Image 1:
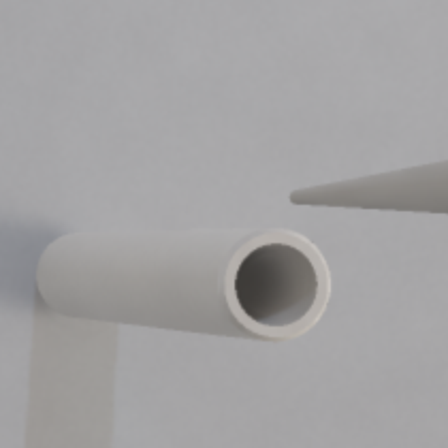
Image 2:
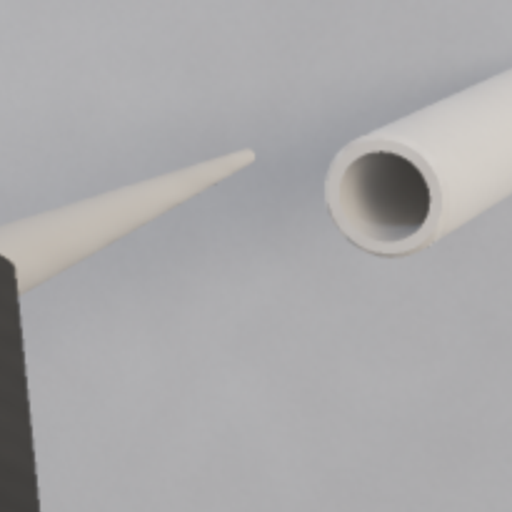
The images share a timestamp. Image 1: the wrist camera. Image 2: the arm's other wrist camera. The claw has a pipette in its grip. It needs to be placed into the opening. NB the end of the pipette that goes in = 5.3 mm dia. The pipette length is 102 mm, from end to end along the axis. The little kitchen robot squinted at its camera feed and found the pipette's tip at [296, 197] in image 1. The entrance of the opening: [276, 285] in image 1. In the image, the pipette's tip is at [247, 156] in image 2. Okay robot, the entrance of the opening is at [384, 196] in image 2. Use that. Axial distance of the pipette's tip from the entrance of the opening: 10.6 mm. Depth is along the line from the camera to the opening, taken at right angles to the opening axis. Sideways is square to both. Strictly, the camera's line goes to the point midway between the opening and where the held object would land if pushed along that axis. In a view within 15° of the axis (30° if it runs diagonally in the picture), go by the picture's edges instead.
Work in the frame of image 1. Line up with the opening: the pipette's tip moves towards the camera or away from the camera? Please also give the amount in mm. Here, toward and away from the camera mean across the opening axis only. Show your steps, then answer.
Image 1: tip at [296, 197], opening at [276, 285]
Image 2: tip at [247, 156], opening at [384, 196]
Let g be the gap along the axis, d the offset away from image 1's camera, and s the offset downward in image 1
s ≈ -6.6 mm
In image 1 it looks 1.1 mm out along the axis: 0.4 g + 0.92 d + 0.05 s = 1.1
In image 2 it looks 6.4 mm out along the axis: 0.36 g - 0.93 d + 0.03 s = 6.4
Solving: g = 10.5 mm, d = -3.0 mm
Answer: away, 3.0 mm
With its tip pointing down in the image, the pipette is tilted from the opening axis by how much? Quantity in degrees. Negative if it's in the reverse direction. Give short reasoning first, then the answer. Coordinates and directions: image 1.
Tip at [296, 197]
20 mm back along its center line: [424, 188]
If it were straight, that would be at [440, 187]
The difference has a component of 0.6 px down in the image
At about 16.33 px/mm, that's 0.6 / 16.33 = 0.0 mm
Its back end leans asin(0.0 / 20) = 0° that way
Answer: 0
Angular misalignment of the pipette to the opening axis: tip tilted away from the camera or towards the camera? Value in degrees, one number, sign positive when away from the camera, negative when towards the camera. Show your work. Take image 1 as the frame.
Tip at [296, 197]
20 mm back along its center line: [424, 188]
If it were straight, that would be at [440, 187]
The difference has a component of 15.7 px towards the camera
At about 16.14 px/mm, that's 15.7 / 16.14 = 1.0 mm
Its back end leans asin(1.0 / 20) = 3° that way, so its tip points away from the camera
Answer: +3
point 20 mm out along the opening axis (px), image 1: [403, 291]
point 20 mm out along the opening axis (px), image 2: [281, 252]
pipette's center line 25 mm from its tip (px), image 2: [71, 233]
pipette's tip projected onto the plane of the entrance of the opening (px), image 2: [302, 132]
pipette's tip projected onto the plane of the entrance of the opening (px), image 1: [237, 200]
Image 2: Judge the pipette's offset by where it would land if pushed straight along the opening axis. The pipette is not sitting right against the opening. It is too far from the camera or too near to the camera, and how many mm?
Too far from the camera, by 3.2 mm.
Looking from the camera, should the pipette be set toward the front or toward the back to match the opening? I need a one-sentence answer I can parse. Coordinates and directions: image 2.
It should be set toward the front.
